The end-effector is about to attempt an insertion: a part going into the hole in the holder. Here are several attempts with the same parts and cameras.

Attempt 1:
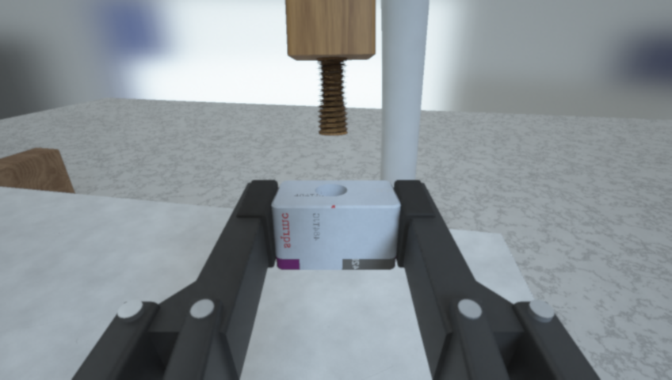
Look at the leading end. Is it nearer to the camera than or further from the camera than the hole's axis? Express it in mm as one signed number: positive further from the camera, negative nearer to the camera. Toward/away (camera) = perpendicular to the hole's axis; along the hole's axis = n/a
-1.4

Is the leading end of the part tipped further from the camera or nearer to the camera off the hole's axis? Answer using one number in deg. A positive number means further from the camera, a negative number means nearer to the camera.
-5

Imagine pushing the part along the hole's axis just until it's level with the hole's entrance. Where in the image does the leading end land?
[333, 191]

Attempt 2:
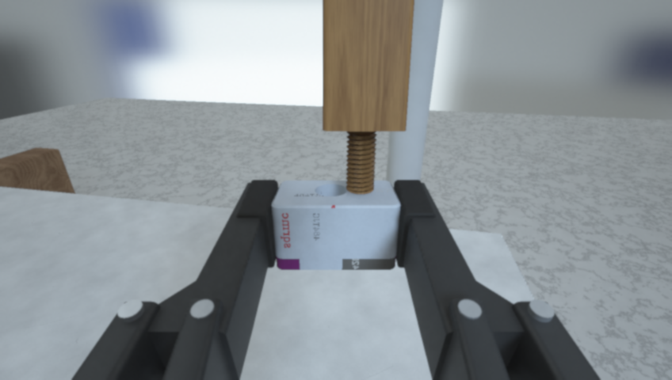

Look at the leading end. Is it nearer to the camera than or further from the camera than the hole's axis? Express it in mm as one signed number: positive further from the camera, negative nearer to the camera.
-1.4

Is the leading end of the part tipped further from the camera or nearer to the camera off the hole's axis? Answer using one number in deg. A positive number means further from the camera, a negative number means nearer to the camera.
0

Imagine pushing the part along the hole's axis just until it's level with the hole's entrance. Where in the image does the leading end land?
[359, 191]

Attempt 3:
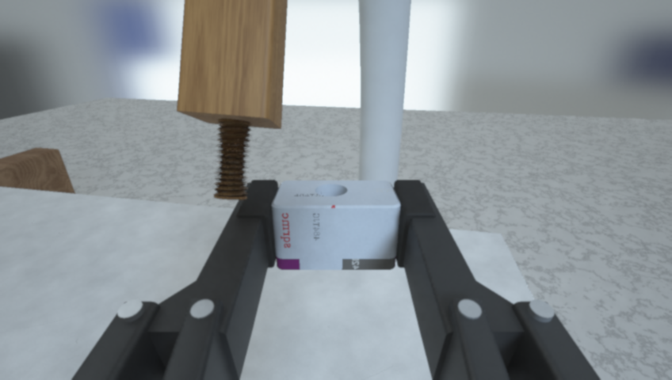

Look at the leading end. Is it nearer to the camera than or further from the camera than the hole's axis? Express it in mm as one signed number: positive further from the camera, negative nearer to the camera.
-11.8

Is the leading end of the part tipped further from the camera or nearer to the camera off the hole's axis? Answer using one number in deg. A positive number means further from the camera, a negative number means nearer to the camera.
-18

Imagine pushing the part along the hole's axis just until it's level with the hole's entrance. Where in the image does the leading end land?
[232, 211]

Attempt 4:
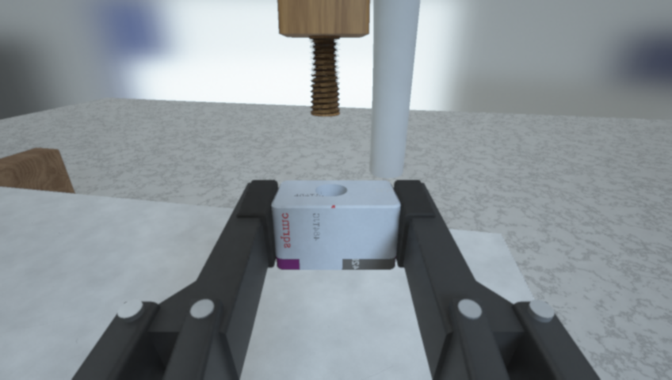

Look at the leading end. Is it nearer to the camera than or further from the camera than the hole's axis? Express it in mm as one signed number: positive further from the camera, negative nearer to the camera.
+0.4

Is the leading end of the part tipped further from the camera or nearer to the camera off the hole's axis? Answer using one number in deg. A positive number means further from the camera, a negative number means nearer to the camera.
0

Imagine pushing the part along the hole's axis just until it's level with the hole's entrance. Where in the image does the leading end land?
[326, 189]

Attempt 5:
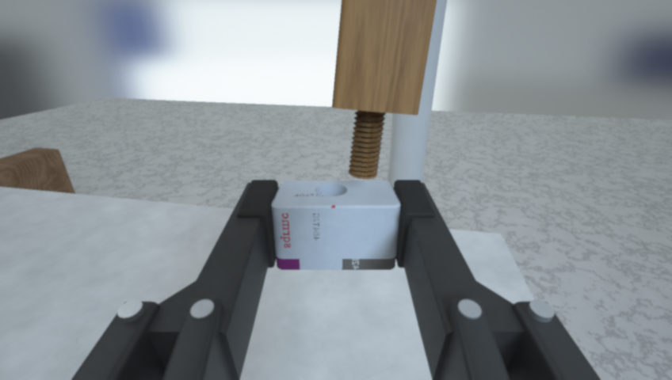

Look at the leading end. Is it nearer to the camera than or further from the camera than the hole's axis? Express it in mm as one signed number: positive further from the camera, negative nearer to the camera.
-2.7

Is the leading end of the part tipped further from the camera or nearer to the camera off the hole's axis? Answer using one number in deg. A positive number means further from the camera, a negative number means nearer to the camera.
+1

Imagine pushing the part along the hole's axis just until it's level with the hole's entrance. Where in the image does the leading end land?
[361, 193]

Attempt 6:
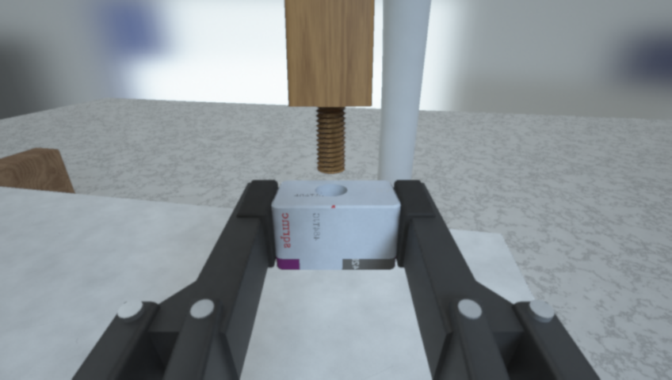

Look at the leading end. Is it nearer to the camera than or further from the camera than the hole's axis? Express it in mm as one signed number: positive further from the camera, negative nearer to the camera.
0.0

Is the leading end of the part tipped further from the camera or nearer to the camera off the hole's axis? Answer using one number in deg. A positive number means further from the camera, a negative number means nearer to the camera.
0

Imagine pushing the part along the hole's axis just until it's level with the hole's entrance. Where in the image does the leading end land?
[331, 189]

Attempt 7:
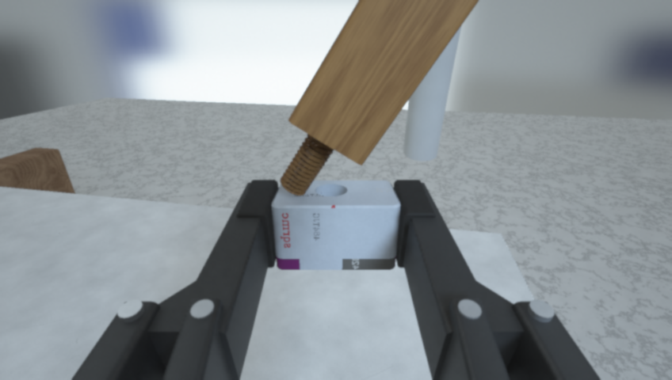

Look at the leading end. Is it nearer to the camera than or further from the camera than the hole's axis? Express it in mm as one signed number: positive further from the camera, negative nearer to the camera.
-4.0

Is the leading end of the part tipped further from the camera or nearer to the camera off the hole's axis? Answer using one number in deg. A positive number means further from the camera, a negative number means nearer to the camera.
+9

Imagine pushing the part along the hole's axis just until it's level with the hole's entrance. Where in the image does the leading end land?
[292, 195]
